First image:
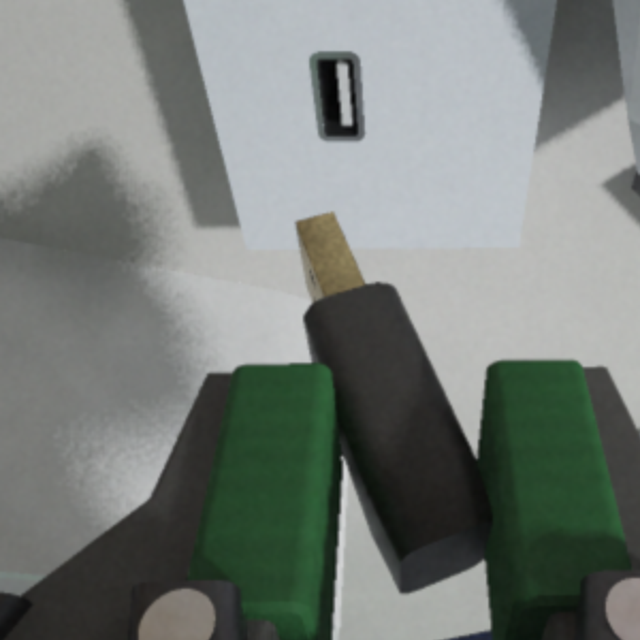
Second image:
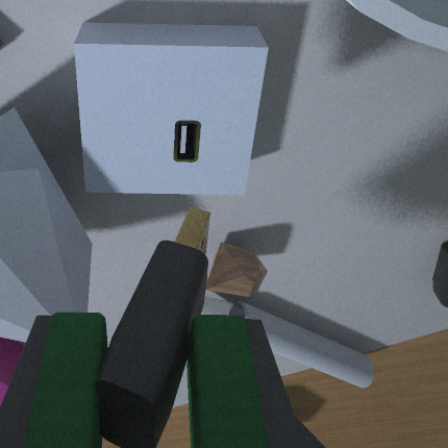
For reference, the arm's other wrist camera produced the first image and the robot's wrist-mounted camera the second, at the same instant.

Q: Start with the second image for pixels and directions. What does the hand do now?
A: Tilt the gripped USB drive's rear end 19° to the right and 9° further from the camera, pivoting on its tip. Move the gripped USB drive 1 mm to the left. Then guide it straight in.
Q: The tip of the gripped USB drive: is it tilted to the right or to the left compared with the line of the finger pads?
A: Right
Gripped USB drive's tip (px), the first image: x=319, y=250
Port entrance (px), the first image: x=338, y=99
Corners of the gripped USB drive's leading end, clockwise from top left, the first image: x=293, y=219, x=333, y=209, x=341, y=277, x=305, y=287
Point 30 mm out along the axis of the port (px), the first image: x=323, y=240
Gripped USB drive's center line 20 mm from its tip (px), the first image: x=377, y=392
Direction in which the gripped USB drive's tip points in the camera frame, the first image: [-0.37, -0.77, 0.52]
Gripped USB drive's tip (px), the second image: x=198, y=230
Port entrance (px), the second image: x=186, y=141
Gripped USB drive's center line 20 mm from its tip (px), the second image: x=167, y=309
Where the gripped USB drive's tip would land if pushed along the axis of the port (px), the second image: x=188, y=140
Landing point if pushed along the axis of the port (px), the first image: x=335, y=102
